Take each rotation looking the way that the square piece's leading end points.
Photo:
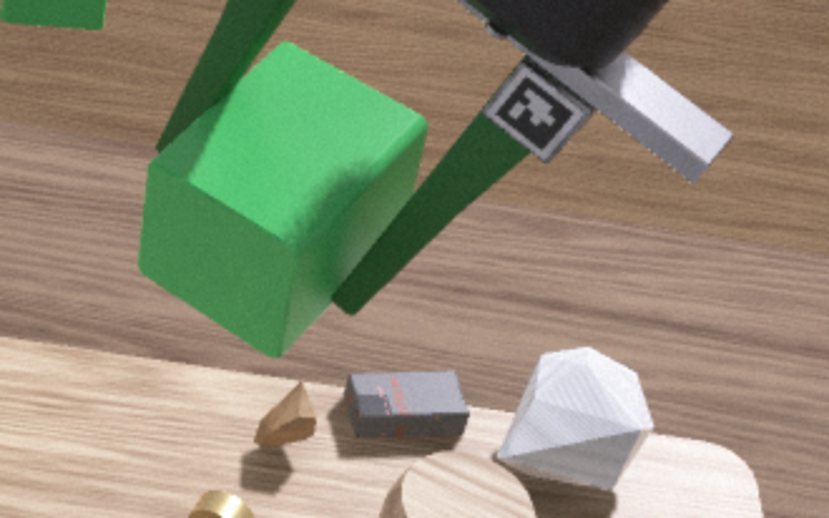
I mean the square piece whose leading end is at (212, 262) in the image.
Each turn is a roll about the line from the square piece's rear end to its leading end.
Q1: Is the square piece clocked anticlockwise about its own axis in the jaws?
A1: No
